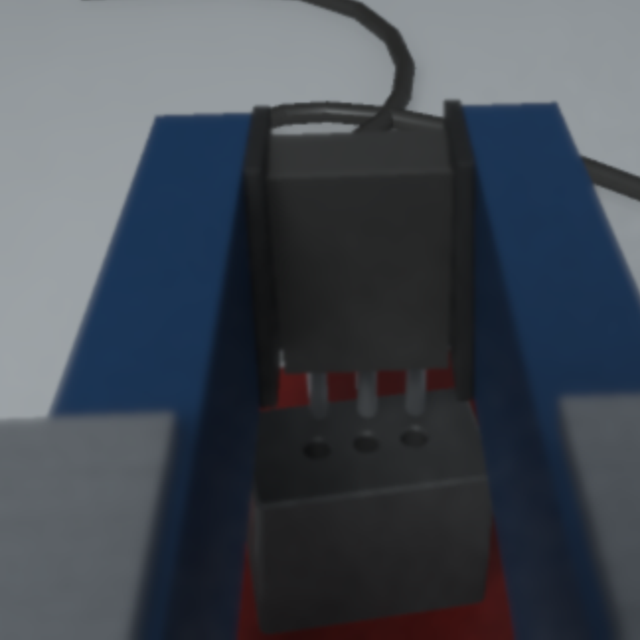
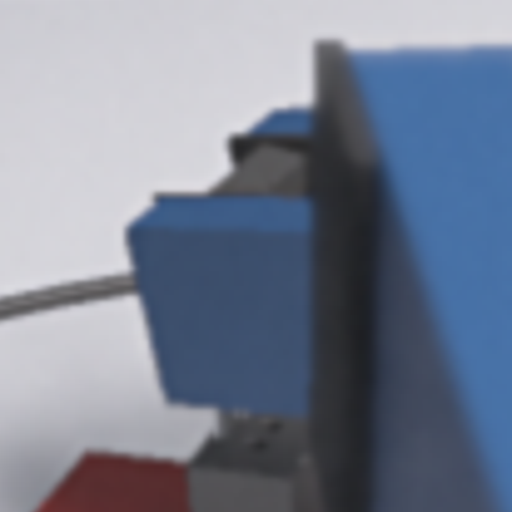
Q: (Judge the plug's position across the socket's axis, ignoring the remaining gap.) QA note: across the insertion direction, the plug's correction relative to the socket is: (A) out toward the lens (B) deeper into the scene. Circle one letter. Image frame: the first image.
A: A

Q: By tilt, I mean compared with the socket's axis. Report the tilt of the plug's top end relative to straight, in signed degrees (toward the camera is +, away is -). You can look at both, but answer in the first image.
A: +9°

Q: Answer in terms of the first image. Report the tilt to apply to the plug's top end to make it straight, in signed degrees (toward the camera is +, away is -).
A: -9°

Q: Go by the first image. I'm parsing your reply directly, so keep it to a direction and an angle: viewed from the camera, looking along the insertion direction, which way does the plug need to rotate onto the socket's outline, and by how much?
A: counterclockwise 9°

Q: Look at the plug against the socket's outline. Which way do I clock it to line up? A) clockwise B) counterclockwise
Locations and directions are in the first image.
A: B

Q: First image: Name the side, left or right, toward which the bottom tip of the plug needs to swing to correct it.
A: left

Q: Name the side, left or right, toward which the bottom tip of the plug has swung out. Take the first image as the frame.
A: right
